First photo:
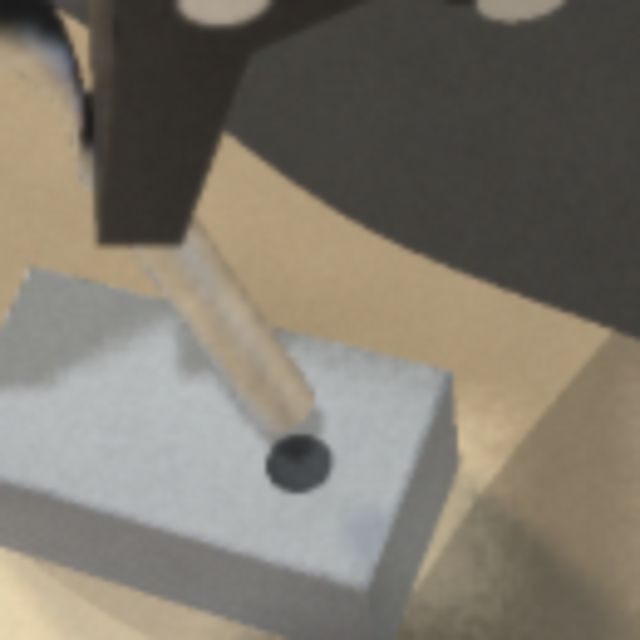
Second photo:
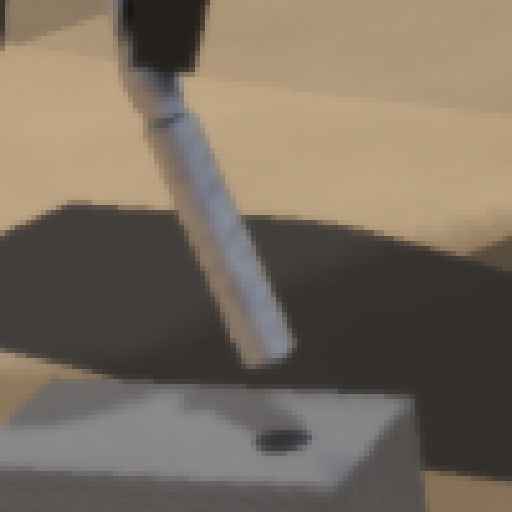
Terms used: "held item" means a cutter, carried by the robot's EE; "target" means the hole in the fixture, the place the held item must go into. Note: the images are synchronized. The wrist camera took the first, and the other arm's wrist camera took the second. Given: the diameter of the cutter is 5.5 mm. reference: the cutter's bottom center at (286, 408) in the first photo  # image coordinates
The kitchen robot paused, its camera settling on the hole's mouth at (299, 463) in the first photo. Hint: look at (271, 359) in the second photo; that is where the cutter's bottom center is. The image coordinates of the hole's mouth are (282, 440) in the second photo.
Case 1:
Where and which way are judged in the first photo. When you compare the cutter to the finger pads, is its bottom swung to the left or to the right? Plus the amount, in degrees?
29° right

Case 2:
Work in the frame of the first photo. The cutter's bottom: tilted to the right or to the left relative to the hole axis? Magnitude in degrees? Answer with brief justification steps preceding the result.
Bottom at (286, 408)
30 mm back along its center line: (122, 174)
If it were straight, that would be at (235, 203)
The difference has a component of 103.9 px to the left
At about 14.14 px/mm, that's 103.9 / 14.14 = 7.3 mm
Its tail end leans asin(7.3 / 30) = 14° that way, so its bottom points to the right
Answer: 14° right

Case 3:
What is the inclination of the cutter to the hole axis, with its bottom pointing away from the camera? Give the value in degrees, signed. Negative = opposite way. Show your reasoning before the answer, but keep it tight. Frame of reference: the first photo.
Bottom at (286, 408)
30 mm back along its center line: (122, 174)
If it were straight, that would be at (235, 203)
The difference has a component of 70.2 px further from the camera
At about 11.22 px/mm, that's 70.2 / 11.22 = 6.3 mm
Its tail end leans asin(6.3 / 30) = 12° that way, so its bottom points nearer to the camera
Answer: -12
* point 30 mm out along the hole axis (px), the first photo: (252, 278)
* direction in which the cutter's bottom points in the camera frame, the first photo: [0.49, 0.57, 0.66]
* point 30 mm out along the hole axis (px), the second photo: (244, 156)
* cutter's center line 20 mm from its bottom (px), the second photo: (191, 173)
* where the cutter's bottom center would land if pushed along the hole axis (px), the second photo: (282, 437)
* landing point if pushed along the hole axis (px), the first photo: (298, 455)

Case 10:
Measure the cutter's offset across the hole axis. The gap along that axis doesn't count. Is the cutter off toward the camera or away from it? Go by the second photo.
away

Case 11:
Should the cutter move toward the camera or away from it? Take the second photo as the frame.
toward

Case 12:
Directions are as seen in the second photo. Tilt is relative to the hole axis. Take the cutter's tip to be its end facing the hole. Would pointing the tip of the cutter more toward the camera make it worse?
Yes

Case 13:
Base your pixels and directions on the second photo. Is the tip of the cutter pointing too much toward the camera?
Yes
